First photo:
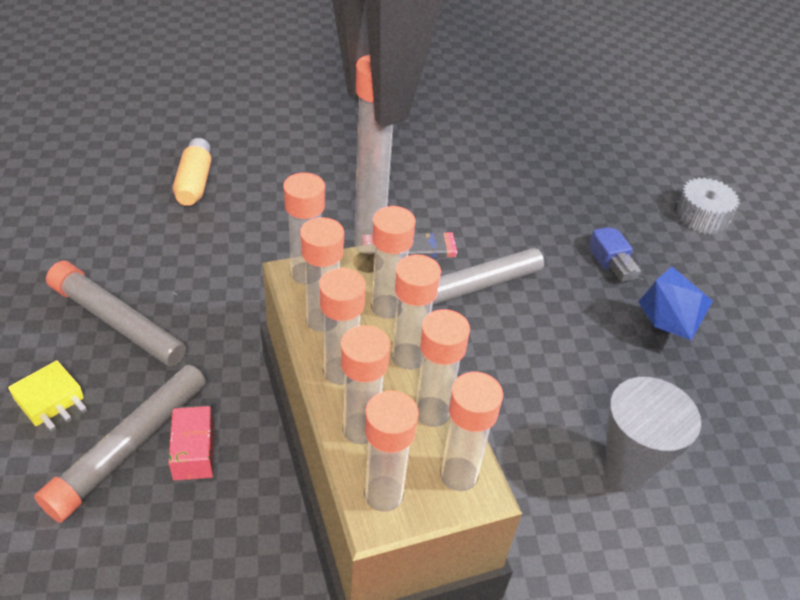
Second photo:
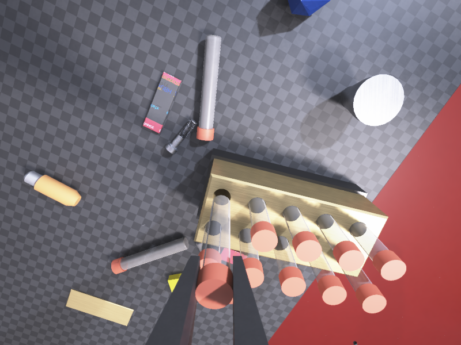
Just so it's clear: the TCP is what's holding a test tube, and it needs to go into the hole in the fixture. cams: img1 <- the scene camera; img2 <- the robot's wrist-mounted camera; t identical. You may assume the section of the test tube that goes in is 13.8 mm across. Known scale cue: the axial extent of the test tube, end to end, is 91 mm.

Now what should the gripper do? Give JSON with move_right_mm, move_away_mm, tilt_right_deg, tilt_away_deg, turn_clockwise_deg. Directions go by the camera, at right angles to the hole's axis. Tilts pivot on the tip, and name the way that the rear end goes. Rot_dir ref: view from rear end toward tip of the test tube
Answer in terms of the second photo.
{"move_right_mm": 0.0, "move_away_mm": 0.1, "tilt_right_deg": 0, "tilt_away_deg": 0, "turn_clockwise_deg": 0}
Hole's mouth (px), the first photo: (368, 261)
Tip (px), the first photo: (369, 244)
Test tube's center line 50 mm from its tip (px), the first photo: (373, 155)
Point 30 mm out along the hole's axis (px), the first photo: (370, 212)
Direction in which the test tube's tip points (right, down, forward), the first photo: [-0.07, 0.69, 0.72]
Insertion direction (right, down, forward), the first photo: [-0.07, 0.69, 0.72]
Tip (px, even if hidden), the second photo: (221, 202)
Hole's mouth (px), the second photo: (221, 197)
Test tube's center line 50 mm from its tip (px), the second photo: (218, 240)
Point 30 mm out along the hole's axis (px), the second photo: (220, 214)
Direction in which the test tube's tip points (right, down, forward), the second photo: [0.00, -0.33, 0.95]
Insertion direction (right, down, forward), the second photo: [0.00, -0.33, 0.95]
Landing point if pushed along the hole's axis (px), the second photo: (221, 196)
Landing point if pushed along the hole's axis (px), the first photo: (368, 261)
